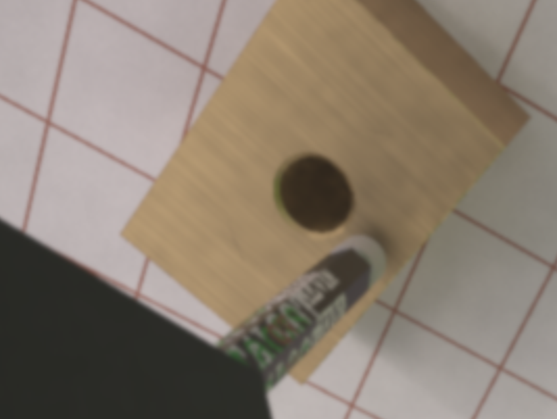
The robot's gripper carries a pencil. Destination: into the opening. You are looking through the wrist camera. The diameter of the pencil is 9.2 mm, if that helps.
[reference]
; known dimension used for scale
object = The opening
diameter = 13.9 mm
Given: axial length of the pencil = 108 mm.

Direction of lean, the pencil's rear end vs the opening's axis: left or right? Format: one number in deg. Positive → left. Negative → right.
-2
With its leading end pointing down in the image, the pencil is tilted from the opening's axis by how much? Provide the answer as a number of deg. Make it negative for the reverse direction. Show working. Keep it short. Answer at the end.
Leading end at [363, 259]
50 mm back along its center line: [279, 334]
If it were straight, that would be at [270, 352]
The difference has a component of 18.8 px up in the image
At about 6.58 px/mm, that's 18.8 / 6.58 = 2.9 mm
Its rear end leans asin(2.9 / 50) = 3° that way, so its leading end points down in the image
So: 3
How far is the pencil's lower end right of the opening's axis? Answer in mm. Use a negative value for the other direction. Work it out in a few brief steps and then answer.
Leading end at [363, 259], opening at [314, 196]
Gap along the axis ≈ 3.3 mm
Pushed straight in, it lands at [368, 254]
Its miss has a component of 46.9 px right
Scale that way ≈ 5.13 px/mm
Offset = 46.9 / 5.13 = 9.1 mm
So: 9.1
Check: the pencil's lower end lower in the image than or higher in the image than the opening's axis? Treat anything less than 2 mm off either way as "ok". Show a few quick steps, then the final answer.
Leading end at [363, 259], opening at [314, 196]
Gap along the axis ≈ 3.3 mm
Pushed straight in, it lands at [368, 254]
Its miss has a component of 57.0 px down in the image
Scale that way ≈ 5.42 px/mm
Offset = 57.0 / 5.42 = 10.5 mm
So: lower
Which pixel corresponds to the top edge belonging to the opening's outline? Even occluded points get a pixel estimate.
[308, 157]
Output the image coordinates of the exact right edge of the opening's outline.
[350, 197]
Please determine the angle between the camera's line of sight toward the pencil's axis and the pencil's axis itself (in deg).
19 deg
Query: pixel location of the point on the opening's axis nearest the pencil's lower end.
[308, 200]
